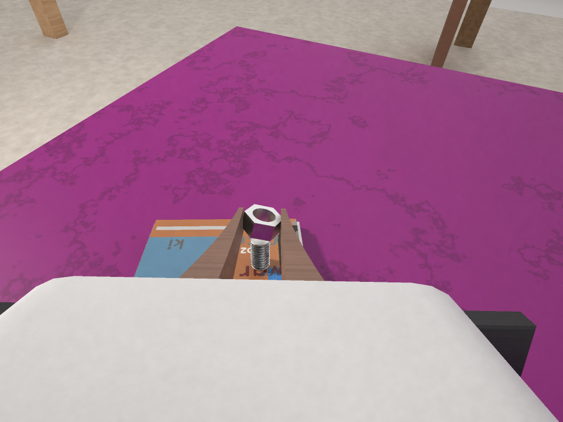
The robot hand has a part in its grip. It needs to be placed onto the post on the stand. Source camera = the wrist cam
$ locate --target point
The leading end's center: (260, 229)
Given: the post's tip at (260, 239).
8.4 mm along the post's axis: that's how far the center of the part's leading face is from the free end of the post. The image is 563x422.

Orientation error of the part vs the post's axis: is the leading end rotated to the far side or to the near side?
near side
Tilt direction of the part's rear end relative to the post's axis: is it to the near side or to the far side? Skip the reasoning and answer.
far side
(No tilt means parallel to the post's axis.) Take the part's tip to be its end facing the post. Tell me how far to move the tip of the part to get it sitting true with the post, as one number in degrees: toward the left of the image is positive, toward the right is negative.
-14°
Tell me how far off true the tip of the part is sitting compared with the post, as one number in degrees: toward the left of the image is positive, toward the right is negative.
14°
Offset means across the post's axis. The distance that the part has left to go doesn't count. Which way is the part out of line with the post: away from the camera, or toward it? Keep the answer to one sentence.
It is out of line toward the camera.
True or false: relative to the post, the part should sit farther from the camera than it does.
True
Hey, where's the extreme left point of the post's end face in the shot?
(250, 239)
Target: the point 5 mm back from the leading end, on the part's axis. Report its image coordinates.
(262, 221)
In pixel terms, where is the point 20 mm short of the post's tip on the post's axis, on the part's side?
(260, 206)
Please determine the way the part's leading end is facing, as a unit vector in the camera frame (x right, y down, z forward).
[-0.26, 0.83, 0.49]
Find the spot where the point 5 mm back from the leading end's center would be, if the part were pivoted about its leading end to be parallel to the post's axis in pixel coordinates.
(259, 221)
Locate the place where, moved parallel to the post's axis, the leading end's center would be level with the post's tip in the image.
(260, 243)
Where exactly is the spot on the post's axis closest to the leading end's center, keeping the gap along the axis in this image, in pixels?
(260, 225)
